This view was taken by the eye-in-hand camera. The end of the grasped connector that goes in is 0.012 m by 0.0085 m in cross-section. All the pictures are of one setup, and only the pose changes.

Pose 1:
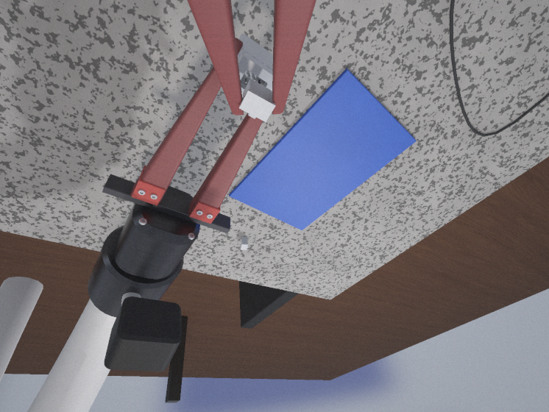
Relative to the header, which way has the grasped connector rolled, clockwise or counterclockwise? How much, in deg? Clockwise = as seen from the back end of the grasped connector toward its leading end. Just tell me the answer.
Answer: 4° counterclockwise

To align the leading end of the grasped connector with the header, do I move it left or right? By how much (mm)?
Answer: 2 mm left
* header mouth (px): [252, 84]
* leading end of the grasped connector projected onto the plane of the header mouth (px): [256, 85]
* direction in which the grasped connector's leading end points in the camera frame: [-0.05, -0.71, 0.70]

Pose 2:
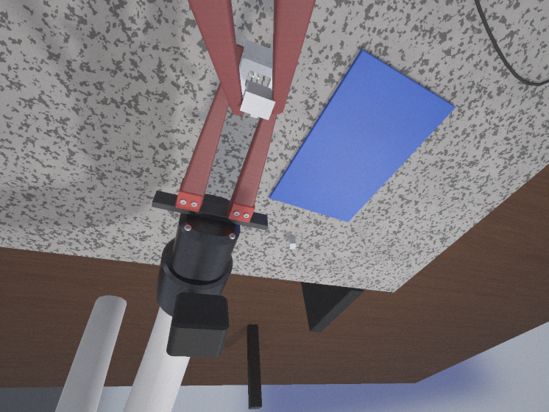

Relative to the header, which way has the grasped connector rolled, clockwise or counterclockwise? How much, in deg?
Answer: 0°

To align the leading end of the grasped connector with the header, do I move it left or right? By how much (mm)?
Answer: 0 mm
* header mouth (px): [257, 82]
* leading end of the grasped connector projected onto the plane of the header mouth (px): [256, 79]
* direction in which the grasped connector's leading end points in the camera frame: [-0.06, -0.69, 0.73]

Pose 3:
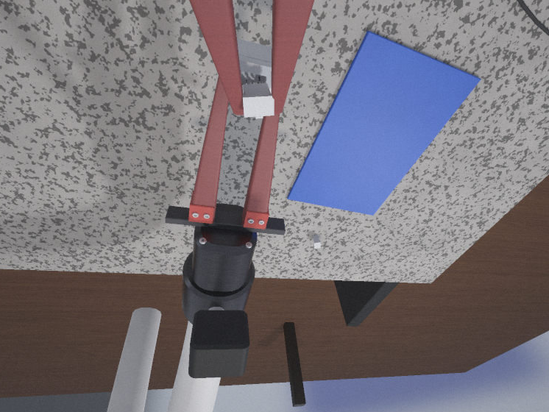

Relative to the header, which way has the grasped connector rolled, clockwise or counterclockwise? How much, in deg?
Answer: 13° counterclockwise

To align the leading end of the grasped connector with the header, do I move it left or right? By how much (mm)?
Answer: 1 mm left
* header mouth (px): [253, 83]
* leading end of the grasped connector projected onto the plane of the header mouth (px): [255, 86]
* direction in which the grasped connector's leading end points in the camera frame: [-0.15, -0.70, 0.70]

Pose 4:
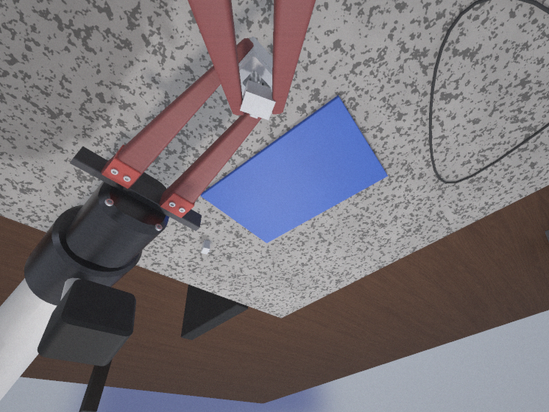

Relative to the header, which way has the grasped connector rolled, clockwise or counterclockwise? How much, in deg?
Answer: 25° counterclockwise

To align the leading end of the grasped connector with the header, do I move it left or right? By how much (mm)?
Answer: 0 mm
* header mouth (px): [256, 85]
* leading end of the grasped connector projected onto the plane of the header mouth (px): [256, 85]
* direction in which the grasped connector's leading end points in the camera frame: [-0.07, -0.69, 0.72]

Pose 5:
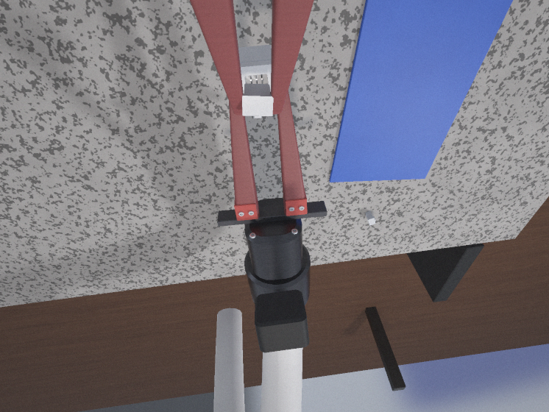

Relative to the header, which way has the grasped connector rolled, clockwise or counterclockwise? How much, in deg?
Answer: 7° clockwise

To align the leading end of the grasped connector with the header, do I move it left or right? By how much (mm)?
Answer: 0 mm
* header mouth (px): [256, 83]
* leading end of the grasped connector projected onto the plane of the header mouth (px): [256, 76]
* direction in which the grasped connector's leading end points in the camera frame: [-0.07, -0.69, 0.72]

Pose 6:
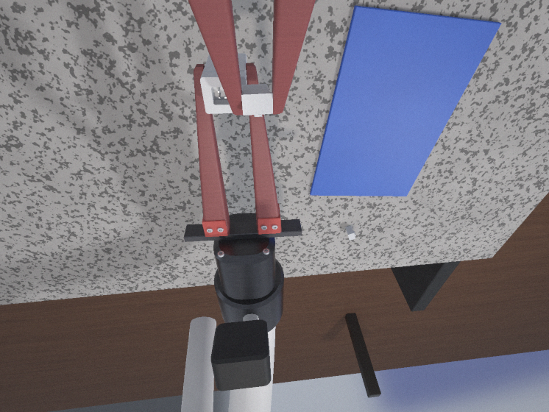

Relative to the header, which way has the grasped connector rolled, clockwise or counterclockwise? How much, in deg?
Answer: 0°

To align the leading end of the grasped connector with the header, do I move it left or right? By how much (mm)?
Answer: 14 mm left
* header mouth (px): [224, 95]
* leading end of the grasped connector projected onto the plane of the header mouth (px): [254, 90]
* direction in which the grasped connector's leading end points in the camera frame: [-0.14, -0.63, 0.76]
